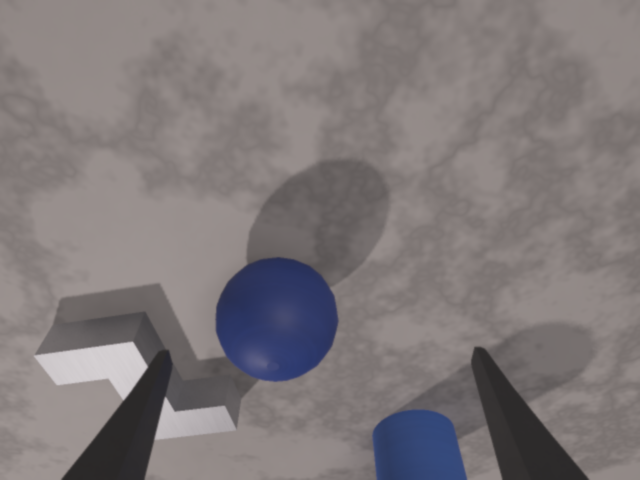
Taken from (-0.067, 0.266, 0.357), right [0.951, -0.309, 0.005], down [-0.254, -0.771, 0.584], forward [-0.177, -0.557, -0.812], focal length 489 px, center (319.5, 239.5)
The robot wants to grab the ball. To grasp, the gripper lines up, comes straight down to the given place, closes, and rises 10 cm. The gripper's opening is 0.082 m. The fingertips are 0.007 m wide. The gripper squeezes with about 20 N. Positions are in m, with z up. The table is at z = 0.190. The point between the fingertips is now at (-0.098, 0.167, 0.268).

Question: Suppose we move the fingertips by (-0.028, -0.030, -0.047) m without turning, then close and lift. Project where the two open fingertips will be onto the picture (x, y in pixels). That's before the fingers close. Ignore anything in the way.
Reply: (172, 328) and (380, 326)

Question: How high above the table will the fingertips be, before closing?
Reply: 0.031 m

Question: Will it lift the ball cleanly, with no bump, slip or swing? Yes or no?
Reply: Yes

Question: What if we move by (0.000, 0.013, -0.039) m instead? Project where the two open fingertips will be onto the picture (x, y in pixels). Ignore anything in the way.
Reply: (181, 235) and (435, 233)

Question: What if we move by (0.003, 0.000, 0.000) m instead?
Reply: (179, 354) and (482, 351)

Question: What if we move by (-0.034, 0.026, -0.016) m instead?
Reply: (32, 277) and (324, 274)

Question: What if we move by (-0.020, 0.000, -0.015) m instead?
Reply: (123, 332) and (393, 330)

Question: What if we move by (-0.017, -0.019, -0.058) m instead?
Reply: (191, 283) and (398, 281)

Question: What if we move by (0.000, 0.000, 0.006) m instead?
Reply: (165, 374) and (478, 371)

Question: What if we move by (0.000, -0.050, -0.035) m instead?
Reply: (255, 369) and (466, 367)
